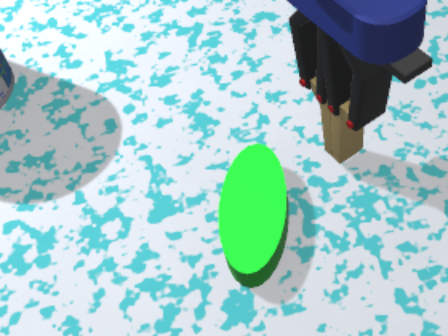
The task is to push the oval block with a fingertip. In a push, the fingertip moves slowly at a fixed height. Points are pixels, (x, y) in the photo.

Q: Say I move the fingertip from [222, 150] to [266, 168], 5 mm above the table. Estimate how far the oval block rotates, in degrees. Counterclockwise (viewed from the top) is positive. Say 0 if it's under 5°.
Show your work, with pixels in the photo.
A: In the photo, it goes mostly right.
The center of mass is at [254, 212].
The push's line passes above the center of mass.
Pushing right, above the center of mass, turns it clockwise.
Answer: -21
